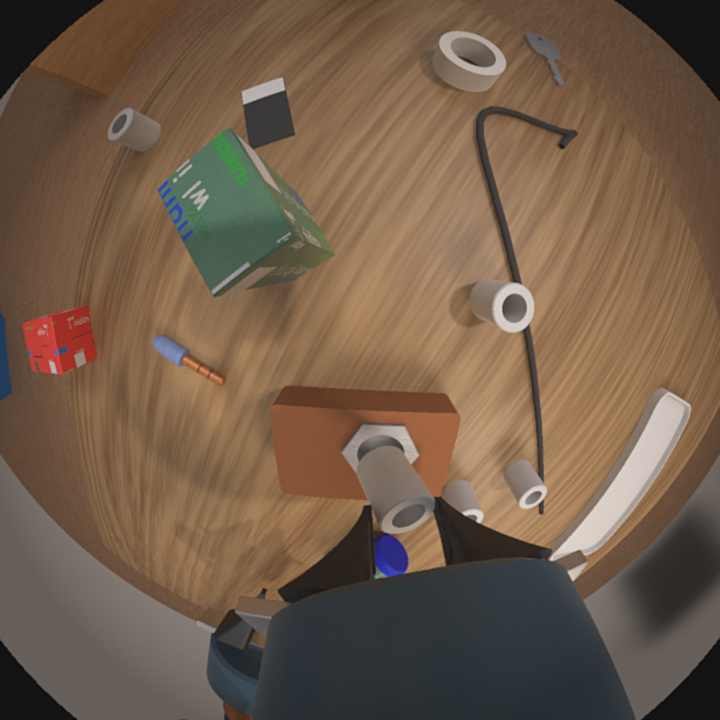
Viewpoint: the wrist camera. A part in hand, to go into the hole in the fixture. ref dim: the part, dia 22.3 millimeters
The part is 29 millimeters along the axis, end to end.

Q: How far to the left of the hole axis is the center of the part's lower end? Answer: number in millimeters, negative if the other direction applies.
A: 0.2
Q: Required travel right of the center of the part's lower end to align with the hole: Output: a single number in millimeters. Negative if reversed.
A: 0.2
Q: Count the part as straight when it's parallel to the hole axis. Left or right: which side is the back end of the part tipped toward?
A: Right
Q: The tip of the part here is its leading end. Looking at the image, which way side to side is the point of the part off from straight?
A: Left
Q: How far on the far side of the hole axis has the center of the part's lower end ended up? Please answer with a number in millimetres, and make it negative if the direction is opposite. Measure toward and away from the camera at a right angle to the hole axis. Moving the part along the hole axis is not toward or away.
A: -9.4
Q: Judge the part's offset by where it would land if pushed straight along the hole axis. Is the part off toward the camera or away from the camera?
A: toward the camera
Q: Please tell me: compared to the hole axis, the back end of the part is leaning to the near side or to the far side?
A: far side
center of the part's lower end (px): [381, 466]
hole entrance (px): [380, 454]
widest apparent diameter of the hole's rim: 48 px
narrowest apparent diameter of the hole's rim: 37 px
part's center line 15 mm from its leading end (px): [394, 490]
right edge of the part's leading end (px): [404, 458]
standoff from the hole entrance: 20.3 mm
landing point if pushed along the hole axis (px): [379, 439]
